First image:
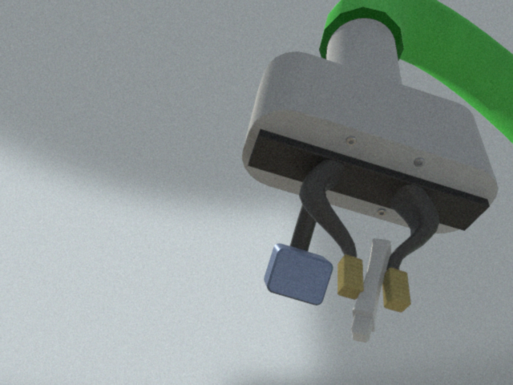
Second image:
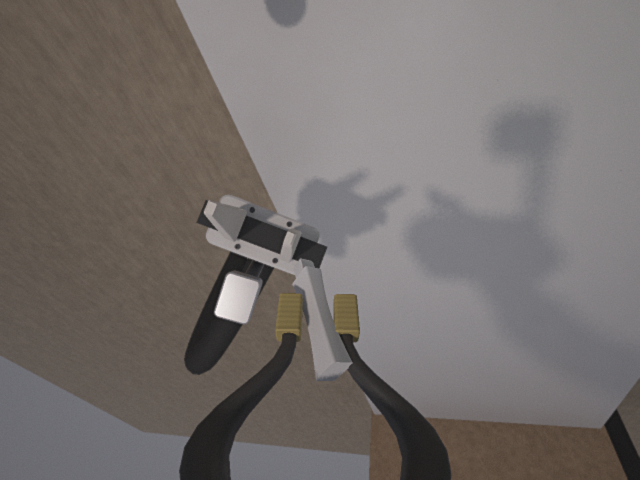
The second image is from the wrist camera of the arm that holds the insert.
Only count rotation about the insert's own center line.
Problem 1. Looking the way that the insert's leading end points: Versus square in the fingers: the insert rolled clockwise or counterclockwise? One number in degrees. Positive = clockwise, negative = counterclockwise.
29.9

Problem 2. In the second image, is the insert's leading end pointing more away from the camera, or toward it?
Away

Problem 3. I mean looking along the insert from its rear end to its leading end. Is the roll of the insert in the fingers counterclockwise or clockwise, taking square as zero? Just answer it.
Clockwise
